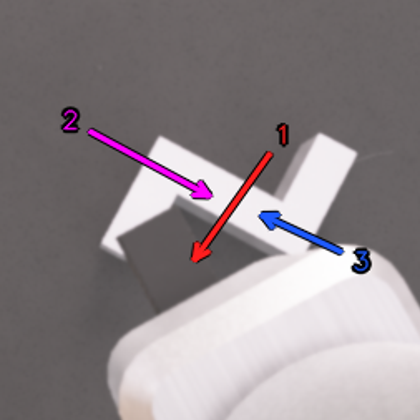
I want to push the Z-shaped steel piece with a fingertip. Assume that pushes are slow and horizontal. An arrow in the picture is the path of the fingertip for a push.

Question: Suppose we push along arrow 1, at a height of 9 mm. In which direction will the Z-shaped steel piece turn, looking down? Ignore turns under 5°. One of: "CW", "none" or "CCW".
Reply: CW
